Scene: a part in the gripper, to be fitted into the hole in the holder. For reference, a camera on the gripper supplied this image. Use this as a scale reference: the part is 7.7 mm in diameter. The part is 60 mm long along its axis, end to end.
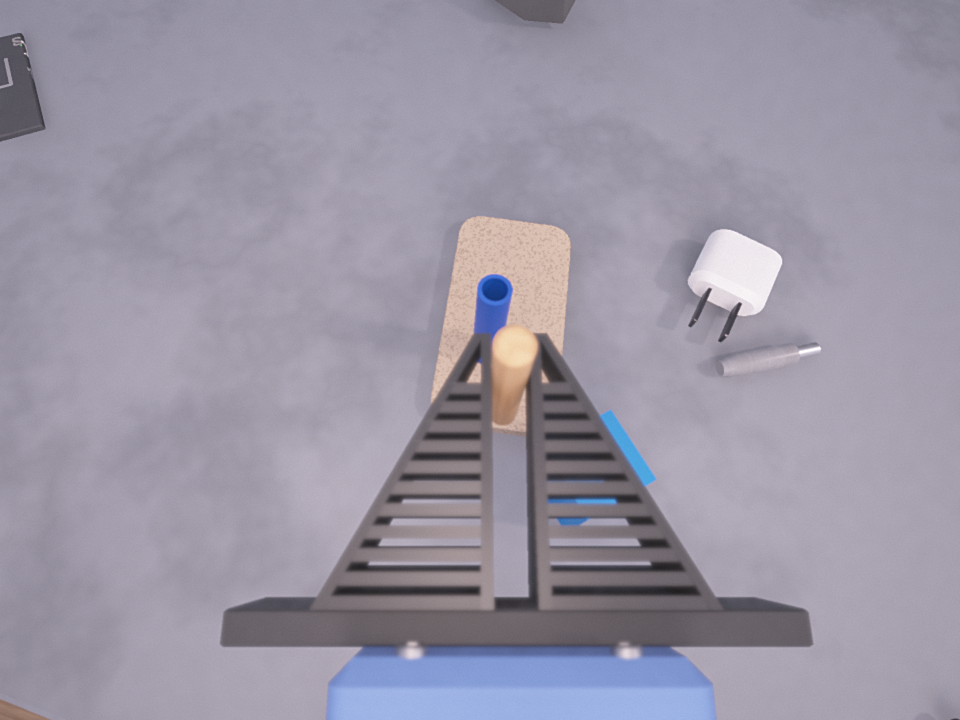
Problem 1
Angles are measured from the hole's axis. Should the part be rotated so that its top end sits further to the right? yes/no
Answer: yes

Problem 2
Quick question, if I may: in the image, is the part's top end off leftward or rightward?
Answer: It is off 1.5° leftward.

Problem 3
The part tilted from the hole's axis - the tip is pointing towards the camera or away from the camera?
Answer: away

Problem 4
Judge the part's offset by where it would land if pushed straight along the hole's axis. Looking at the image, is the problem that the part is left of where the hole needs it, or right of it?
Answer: It's right of it.

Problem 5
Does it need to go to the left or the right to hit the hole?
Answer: left

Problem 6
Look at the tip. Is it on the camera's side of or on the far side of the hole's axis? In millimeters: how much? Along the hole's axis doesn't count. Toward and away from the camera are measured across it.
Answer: camera's side, 38.7 mm

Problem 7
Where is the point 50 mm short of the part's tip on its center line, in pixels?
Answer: (512, 359)

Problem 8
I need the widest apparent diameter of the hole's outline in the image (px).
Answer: 27 px

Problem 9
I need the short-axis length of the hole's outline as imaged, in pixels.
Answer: 23 px

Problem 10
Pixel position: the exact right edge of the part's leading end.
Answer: (513, 414)

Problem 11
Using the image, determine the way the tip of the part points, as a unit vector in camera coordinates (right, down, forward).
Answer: [0.00, 0.29, 0.96]

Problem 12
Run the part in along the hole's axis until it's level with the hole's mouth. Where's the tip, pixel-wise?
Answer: (501, 414)
